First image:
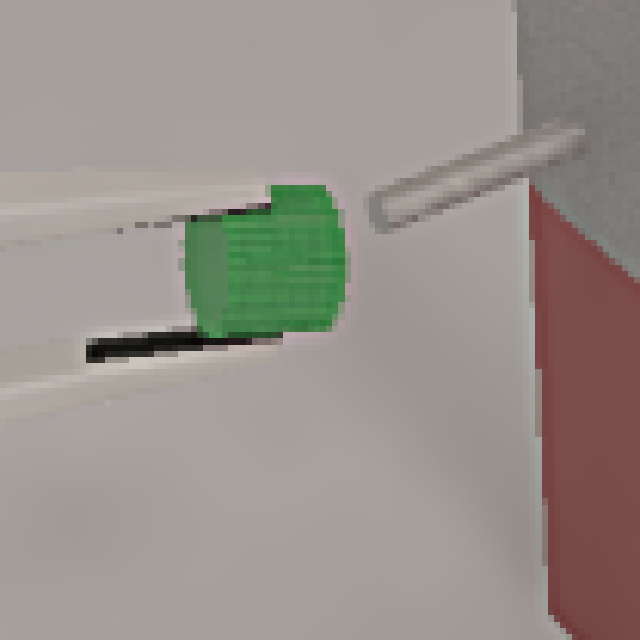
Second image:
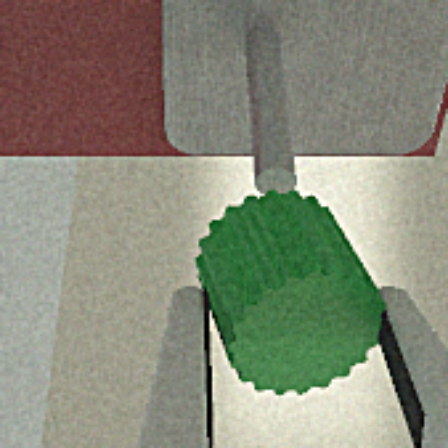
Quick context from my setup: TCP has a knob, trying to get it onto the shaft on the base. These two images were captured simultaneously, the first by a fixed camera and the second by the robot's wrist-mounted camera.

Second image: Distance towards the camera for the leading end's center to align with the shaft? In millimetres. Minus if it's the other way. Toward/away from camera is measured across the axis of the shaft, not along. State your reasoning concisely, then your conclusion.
The second image: leading end at (267, 250), shaft at (275, 182)
The first image: leading end at (322, 257), shaft at (376, 213)
Let g be the gap along the axis, d the offset away from the second image's camera, and s the offset to the right in the second image
s ≈ -2.3 mm
In the second image it looks 10.9 mm out along the axis: 0.73 g + 0.68 d + 0.01 s = 10.9
In the first image it looks 11.0 mm out along the axis: 0.92 g - 0.33 d - 0.21 s = 11.0
Solving: g = 12.4 mm, d = 2.7 mm
So: 2.7
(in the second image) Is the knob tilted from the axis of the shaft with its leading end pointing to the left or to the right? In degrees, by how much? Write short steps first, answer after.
Leading end at (267, 250)
20 mm back along its center line: (307, 333)
If it were straight, that would be at (275, 355)
The difference has a component of 33.8 px to the right
At about 6.81 px/mm, that's 33.8 / 6.81 = 5.0 mm
Its tail end leans asin(5.0 / 20) = 14° that way, so its leading end points to the left
So: left, 14°
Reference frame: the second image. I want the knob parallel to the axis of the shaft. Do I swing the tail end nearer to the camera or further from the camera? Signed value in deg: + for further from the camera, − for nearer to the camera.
11
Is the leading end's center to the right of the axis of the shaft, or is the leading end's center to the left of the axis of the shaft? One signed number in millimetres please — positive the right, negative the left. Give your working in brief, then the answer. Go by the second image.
Leading end at (267, 250), shaft at (275, 182)
Gap along the axis ≈ 12.4 mm
Pushed straight on, it lands at (263, 194)
Its miss has a component of 13.4 px to the left
Scale that way ≈ 5.82 px/mm
Offset = 13.4 / 5.82 = 2.3 mm
So: -2.3
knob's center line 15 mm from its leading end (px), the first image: (236, 261)
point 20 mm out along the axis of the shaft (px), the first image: (272, 255)
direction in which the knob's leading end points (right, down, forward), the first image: [0.96, -0.04, 0.27]
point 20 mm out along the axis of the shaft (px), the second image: (284, 276)
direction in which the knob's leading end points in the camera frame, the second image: [-0.23, -0.54, 0.81]
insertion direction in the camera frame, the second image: [0.00, -0.72, 0.70]
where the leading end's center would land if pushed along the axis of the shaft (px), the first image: (386, 231)
